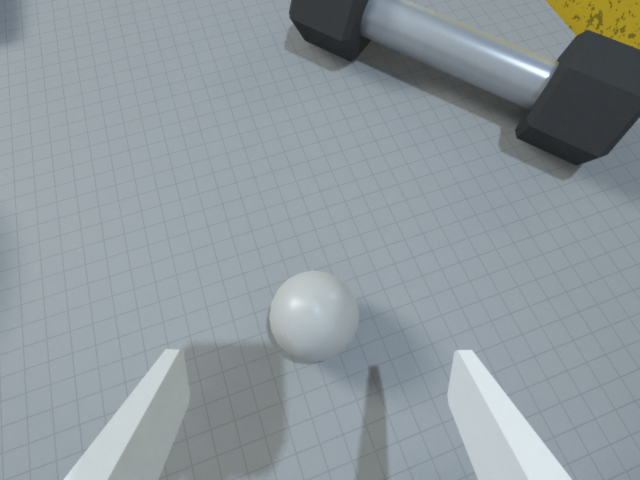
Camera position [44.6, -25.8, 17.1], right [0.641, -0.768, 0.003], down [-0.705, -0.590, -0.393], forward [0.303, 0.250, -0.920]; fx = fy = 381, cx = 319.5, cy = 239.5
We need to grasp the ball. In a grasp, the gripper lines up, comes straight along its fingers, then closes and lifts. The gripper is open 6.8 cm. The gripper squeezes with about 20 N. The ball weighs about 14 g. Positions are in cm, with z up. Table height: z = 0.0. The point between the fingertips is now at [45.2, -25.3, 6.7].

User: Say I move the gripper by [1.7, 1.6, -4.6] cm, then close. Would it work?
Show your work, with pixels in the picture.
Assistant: Open fingertips: [228, 317] and [402, 318]
Their height above the table: 2.1 cm
Way in: clear.
The fingers overlap it by 1.4 cm from their tips.
Width at the pads: 3.4 cm
Once gripped, the pads press on it about 15° from head-on.
Weight: about 14 g
Center of mass: [314, 315]
The pads can hold that.
Answer: Yes
